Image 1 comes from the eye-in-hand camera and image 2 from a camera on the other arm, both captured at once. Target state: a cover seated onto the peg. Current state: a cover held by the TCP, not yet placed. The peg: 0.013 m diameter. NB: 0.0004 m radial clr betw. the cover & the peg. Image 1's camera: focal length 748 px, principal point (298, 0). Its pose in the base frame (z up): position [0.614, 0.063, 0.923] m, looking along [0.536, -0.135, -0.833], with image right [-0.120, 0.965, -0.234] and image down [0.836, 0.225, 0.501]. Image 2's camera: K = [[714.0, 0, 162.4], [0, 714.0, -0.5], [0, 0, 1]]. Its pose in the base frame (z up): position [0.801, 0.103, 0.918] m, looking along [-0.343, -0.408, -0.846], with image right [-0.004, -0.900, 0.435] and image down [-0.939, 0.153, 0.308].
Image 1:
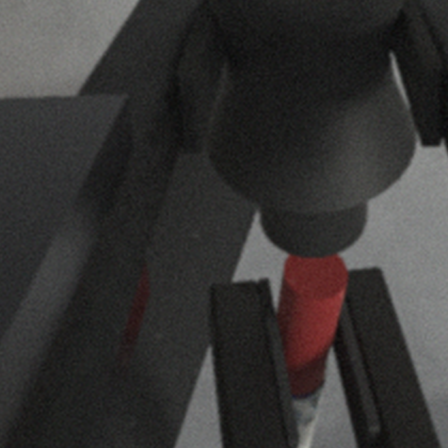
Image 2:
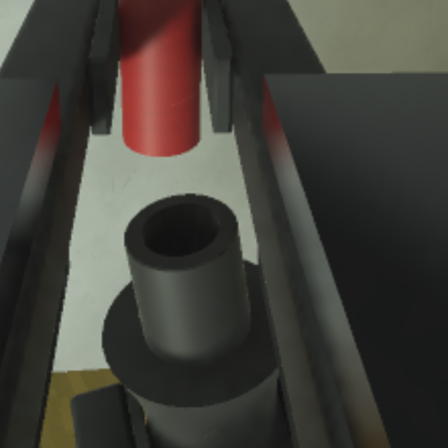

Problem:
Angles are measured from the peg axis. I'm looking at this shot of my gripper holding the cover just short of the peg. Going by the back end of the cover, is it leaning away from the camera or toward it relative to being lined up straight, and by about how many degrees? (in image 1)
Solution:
Toward the camera, 2°

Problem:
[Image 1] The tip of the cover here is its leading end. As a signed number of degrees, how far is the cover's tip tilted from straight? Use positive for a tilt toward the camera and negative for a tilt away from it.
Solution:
-2°

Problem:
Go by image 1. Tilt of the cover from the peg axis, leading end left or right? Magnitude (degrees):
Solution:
right, 8°

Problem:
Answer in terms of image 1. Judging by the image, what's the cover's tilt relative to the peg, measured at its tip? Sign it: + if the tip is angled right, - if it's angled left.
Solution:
8°

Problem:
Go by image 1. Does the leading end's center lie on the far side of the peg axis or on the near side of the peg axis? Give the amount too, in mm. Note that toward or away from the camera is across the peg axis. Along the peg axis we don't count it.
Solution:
near side, 1.7 mm
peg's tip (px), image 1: (315, 271)
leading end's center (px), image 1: (313, 214)
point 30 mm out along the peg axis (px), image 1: (337, 164)
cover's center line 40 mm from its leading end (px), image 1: (308, 40)
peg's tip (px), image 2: (161, 136)
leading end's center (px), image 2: (180, 228)
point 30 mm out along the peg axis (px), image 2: (163, 282)
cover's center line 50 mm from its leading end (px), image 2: (216, 432)
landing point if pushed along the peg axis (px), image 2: (180, 137)
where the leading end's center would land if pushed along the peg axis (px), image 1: (301, 275)
